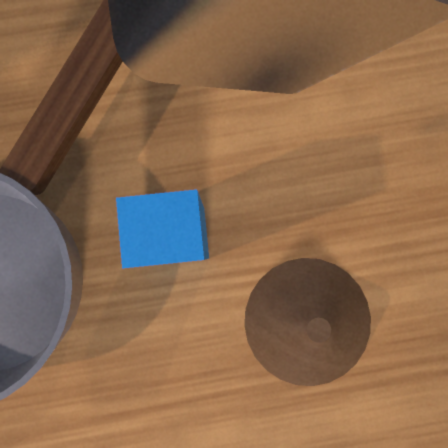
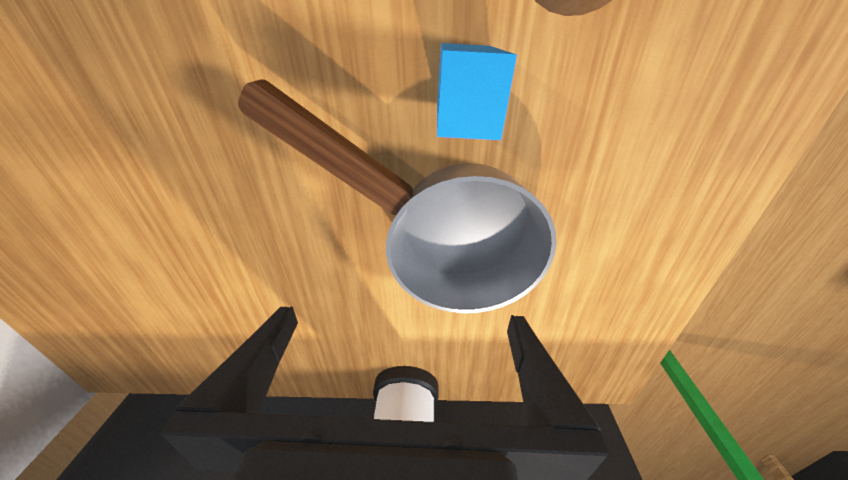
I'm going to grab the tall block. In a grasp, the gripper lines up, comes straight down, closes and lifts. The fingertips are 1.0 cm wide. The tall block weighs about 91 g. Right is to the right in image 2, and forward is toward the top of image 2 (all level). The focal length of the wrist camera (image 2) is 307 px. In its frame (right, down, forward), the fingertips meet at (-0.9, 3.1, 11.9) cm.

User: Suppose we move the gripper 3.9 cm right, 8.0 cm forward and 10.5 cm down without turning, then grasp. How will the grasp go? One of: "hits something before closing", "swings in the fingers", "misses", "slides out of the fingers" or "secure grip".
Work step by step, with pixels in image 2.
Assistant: Open fingertips: (410, 57) and (570, 60)
Their height above the table: 5.5 cm
Way in: clear.
The fingers overlap it by 2.8 cm from their tips.
Width at the pads: 3.3 cm
Once gripped, the pads press on it about 5° from head-on.
Weight: about 91 g
Center of mass: (467, 85), 1.7 cm horizontally from the middle of where it's gripped
The pads can hold that.
Answer: secure grip

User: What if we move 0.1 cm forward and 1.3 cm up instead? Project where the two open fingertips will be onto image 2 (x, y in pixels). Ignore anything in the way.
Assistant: (281, 340) and (516, 349)

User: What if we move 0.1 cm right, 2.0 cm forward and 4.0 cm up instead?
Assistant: (218, 382) and (557, 397)

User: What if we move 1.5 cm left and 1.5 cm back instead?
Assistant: (269, 337) and (467, 345)

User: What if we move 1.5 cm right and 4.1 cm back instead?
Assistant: (348, 375) and (527, 383)

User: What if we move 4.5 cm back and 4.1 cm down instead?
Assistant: (340, 314) and (482, 320)

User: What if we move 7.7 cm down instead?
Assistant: (344, 215) and (483, 220)

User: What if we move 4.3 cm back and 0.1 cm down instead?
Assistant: (317, 375) and (493, 383)

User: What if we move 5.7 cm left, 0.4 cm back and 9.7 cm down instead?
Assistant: (268, 205) and (392, 209)
